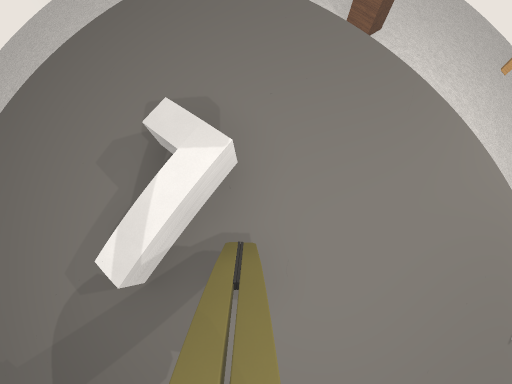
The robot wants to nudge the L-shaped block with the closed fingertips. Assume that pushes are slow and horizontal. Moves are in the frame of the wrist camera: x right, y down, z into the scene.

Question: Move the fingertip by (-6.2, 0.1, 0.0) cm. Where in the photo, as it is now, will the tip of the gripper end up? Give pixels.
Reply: (142, 242)

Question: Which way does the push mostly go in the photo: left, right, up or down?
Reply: left

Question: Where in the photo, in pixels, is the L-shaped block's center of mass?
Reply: (170, 188)

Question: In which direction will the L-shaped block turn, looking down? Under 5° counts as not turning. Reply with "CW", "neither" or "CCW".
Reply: CW
